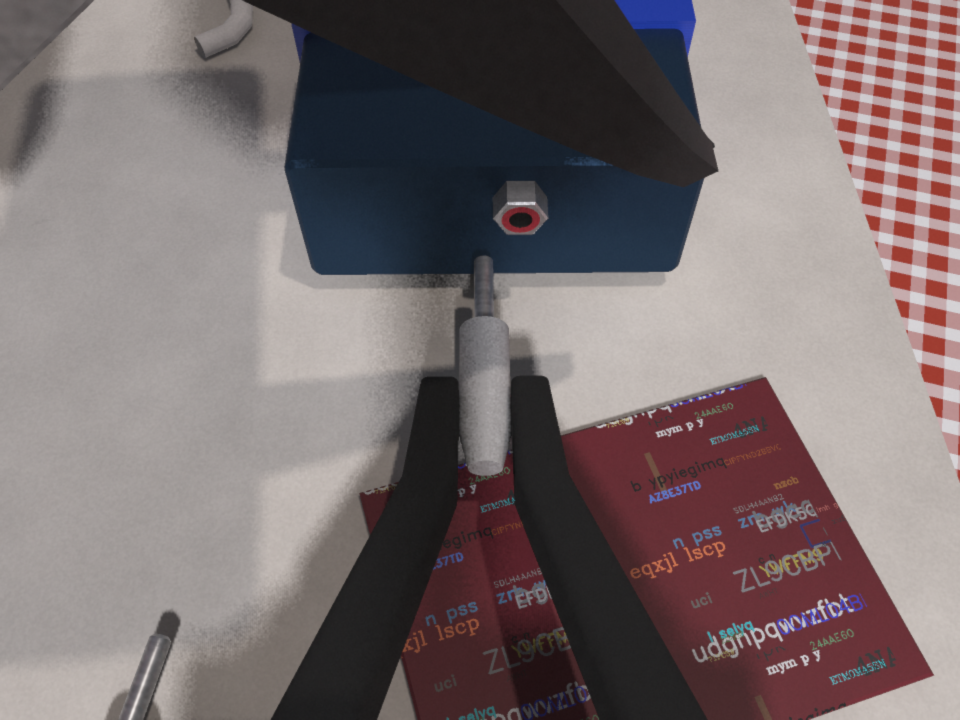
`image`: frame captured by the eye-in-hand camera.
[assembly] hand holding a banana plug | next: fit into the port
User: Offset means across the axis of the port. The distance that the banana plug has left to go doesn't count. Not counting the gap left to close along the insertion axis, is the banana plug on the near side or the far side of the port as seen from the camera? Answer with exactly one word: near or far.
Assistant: far
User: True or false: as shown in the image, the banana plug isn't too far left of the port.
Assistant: False
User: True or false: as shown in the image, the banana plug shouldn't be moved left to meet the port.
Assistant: True
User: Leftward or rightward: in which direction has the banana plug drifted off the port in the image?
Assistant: Leftward
